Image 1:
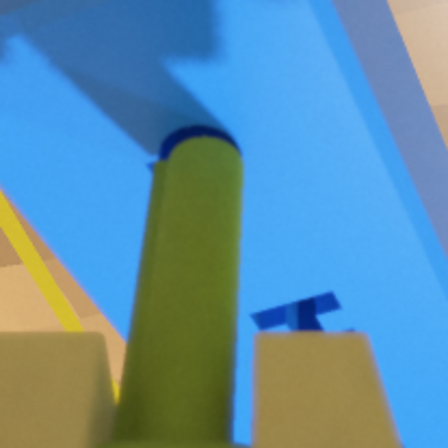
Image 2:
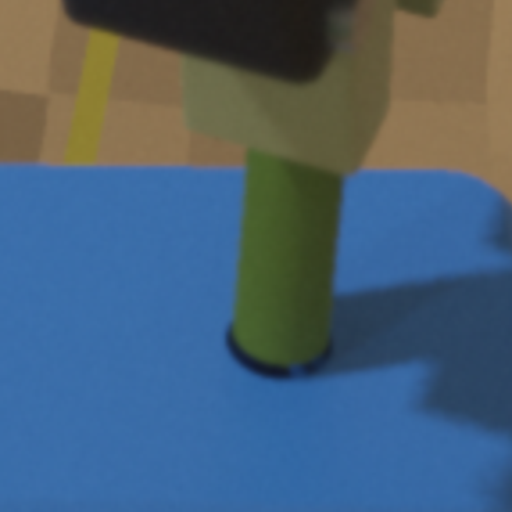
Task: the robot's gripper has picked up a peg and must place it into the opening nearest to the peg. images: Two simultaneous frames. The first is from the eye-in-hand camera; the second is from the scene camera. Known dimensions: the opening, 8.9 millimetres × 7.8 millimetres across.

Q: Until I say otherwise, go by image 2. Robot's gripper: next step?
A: Swing the peg's back end 2° left, pivoting on its tip. Twist it 23° counterclockwise, as seen from its back end. Move the peg 1 mm farther from the camera. Then slide it straight in.
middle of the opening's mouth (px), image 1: (200,157)
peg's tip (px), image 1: (206,167)
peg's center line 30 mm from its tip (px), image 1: (182,441)
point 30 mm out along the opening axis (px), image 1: (177,432)
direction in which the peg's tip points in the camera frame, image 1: [0.01, -0.64, 0.77]
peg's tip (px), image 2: (280,329)
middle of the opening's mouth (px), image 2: (279,340)
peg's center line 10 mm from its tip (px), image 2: (290,221)
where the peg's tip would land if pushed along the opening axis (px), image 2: (279,347)
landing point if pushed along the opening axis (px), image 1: (207,155)
